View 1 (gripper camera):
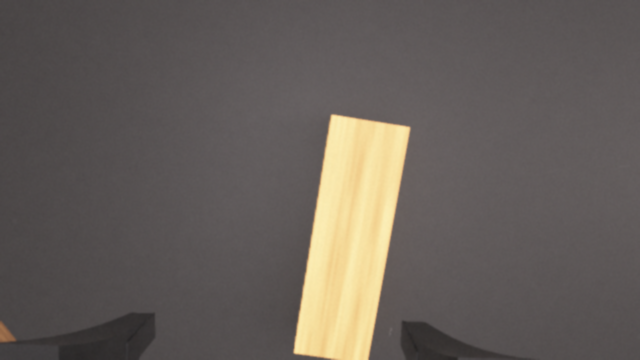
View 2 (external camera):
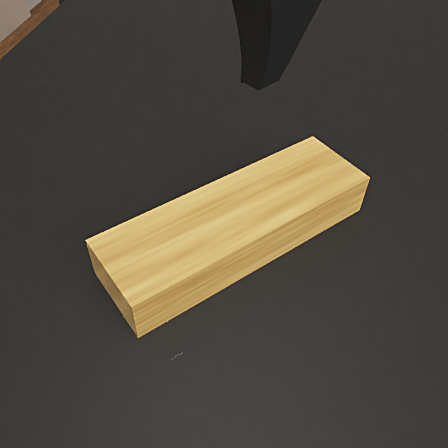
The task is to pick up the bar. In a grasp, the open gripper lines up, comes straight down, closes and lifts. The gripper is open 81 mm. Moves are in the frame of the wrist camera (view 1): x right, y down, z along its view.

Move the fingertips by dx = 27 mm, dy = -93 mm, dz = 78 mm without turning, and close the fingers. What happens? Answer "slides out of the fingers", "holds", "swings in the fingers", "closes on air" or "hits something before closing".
closes on air

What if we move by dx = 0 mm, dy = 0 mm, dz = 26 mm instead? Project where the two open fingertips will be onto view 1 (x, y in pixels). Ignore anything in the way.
[183, 300] and [387, 306]

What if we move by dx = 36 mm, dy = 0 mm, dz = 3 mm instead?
[266, 321] and [505, 329]

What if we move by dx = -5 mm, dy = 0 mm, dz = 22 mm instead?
[166, 303] and [376, 310]
